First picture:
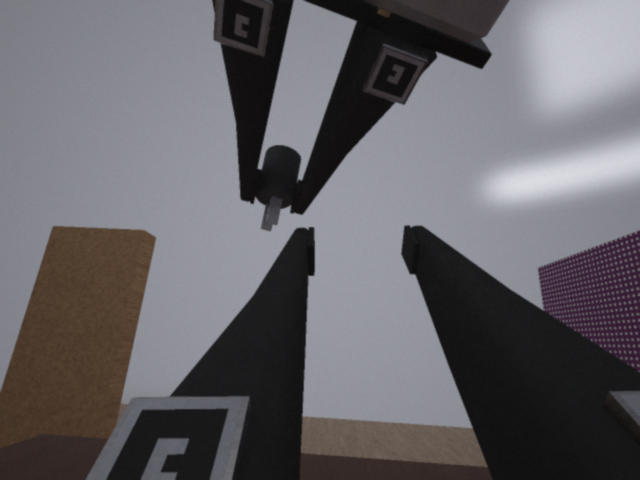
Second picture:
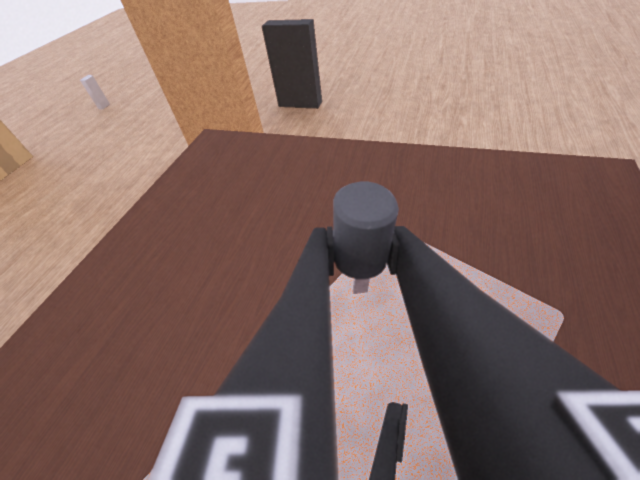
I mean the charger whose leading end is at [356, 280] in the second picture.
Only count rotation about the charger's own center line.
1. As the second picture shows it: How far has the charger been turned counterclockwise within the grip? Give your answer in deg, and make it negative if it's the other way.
+8

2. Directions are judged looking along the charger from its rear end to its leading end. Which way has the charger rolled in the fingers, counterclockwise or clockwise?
counterclockwise

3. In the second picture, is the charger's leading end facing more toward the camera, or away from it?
away

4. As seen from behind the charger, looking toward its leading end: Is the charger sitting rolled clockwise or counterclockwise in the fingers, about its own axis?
counterclockwise

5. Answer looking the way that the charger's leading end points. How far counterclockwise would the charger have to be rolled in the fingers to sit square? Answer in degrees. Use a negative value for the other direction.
-8
